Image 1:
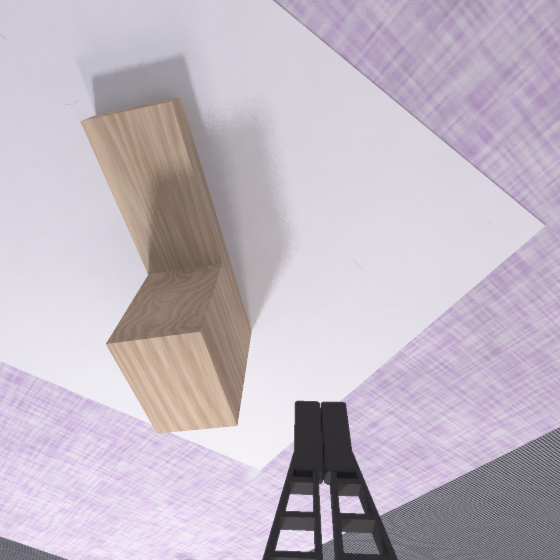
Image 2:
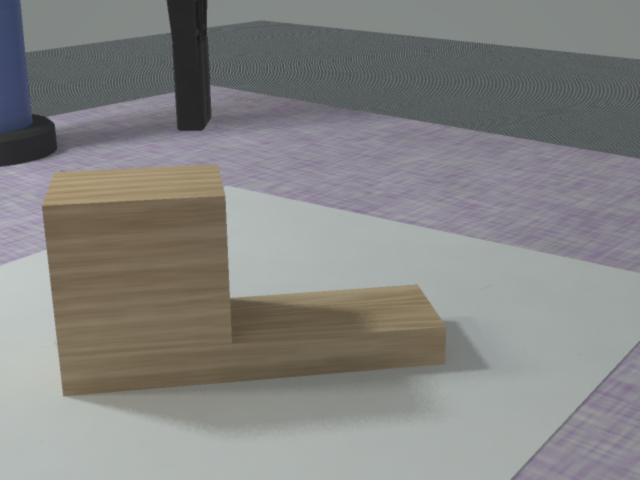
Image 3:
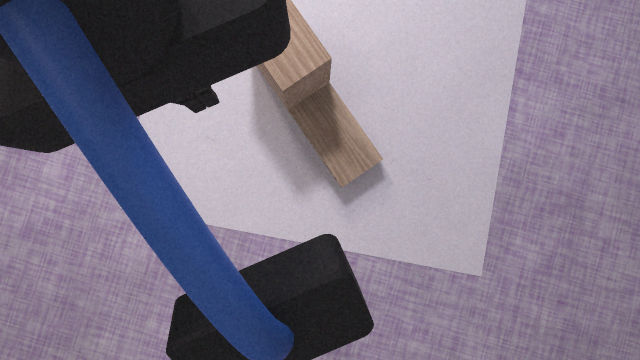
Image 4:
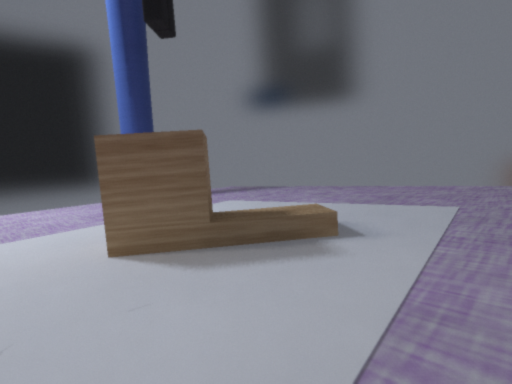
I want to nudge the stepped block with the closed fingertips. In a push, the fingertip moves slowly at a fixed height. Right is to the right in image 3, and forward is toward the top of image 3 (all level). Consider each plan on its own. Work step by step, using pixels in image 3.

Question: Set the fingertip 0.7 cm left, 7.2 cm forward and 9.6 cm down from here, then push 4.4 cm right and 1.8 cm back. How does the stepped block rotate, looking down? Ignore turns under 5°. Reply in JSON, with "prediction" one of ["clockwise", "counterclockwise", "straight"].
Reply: Center of mass: (298, 76)
Path: (230, 51) to (279, 71)
Looking along the push, its line passes 0.2 cm left of the center of mass.
The fingertip meets that side 57° from head-on, so it slides along it, and the force ends up left of the center of mass.
That turns it clockwise.
Answer: {"prediction": "clockwise"}

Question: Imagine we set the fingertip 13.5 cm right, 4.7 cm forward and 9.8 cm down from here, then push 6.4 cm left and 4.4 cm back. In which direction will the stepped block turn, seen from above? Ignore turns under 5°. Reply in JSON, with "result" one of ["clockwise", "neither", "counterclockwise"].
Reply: Center of mass: (298, 76)
Path: (387, 79) to (316, 128)
Looking along the push, its line passes 4.2 cm left of the center of mass.
Pushing on the left turns it clockwise.
Answer: {"result": "clockwise"}
